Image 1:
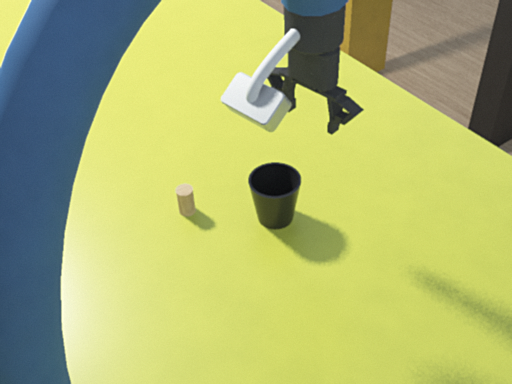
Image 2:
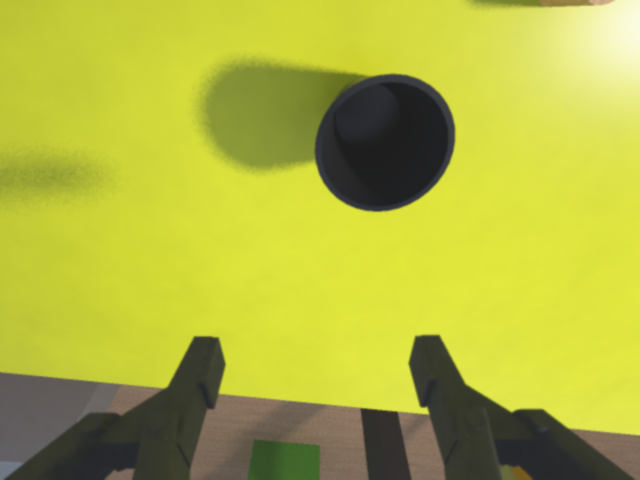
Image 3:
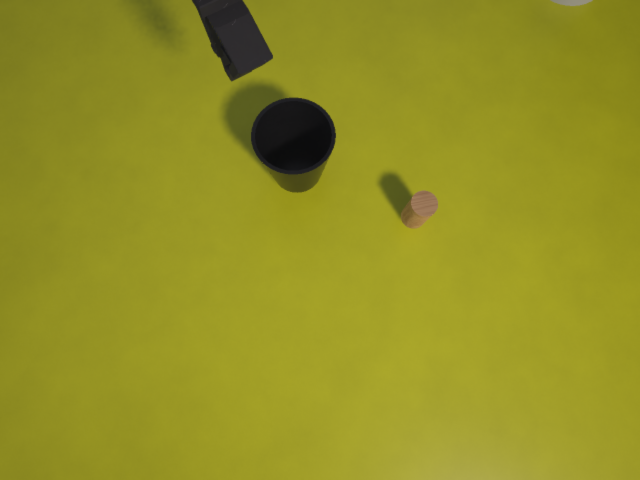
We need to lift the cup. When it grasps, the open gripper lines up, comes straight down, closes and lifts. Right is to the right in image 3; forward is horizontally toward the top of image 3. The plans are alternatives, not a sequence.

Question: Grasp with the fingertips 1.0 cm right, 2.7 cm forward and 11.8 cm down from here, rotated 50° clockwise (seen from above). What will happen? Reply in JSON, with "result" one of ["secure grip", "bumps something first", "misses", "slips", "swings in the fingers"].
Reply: {"result": "misses"}

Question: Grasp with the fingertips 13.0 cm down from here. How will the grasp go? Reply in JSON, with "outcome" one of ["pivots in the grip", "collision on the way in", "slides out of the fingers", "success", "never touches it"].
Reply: {"outcome": "collision on the way in"}
